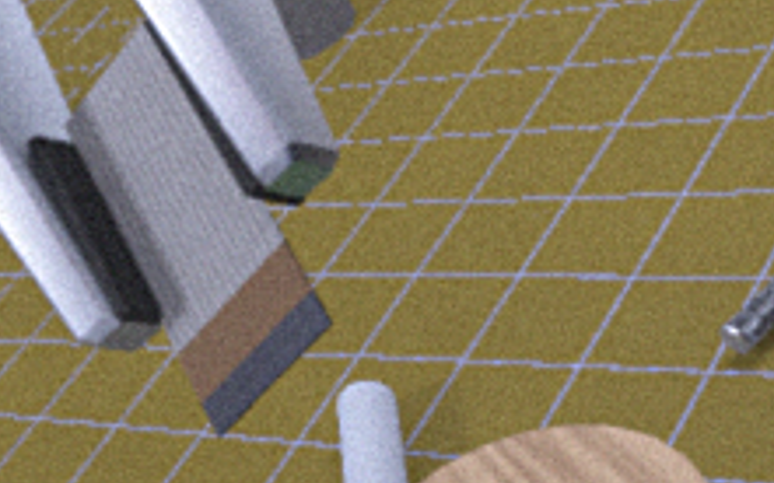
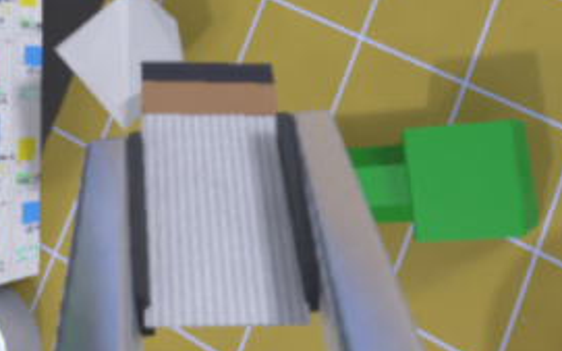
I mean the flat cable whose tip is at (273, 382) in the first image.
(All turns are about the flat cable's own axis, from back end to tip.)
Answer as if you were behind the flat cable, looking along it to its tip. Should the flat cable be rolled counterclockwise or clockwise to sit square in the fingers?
Counterclockwise

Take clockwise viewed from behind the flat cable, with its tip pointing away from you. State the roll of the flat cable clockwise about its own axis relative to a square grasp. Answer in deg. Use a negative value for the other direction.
+11

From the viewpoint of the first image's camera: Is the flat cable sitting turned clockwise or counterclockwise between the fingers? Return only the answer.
Counterclockwise

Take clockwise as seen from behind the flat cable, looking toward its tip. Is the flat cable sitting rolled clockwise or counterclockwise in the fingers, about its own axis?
Clockwise
